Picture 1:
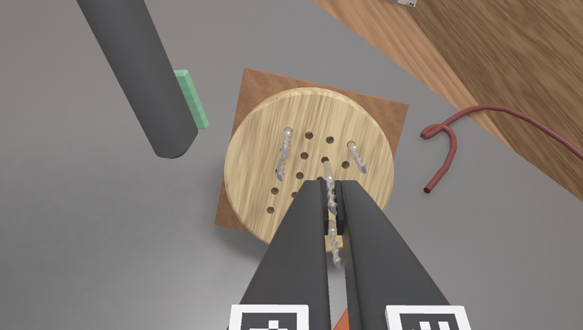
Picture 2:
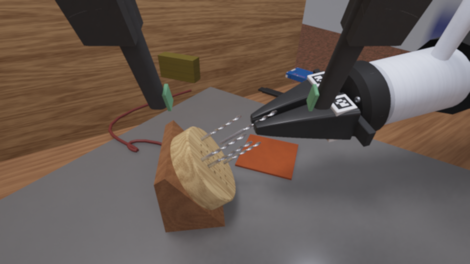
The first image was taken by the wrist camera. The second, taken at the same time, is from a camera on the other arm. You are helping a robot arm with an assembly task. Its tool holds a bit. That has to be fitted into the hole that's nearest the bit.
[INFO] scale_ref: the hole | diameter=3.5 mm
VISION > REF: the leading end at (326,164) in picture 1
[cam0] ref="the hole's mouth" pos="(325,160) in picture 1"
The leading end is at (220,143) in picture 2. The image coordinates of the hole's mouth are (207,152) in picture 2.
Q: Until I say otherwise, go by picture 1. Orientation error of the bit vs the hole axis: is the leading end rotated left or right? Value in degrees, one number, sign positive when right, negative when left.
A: 1

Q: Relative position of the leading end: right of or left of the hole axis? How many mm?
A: Left, 0.1 mm

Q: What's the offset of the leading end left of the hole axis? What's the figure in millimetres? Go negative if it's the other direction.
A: 0.1

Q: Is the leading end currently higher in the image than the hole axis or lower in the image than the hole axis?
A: Higher
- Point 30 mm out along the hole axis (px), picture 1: (329,179)
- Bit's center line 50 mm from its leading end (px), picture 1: (332,202)
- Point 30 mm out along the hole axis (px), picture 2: (235,136)
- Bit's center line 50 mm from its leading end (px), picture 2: (268,115)
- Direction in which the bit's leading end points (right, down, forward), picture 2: [-0.84, 0.48, 0.24]
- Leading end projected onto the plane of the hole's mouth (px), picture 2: (206,151)
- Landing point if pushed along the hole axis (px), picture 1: (324,156)

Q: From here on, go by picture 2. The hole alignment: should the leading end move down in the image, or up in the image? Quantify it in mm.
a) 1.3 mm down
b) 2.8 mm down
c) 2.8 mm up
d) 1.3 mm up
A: a

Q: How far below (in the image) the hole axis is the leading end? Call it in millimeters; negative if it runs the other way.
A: -1.3

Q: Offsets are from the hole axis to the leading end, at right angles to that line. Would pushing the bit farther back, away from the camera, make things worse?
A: No
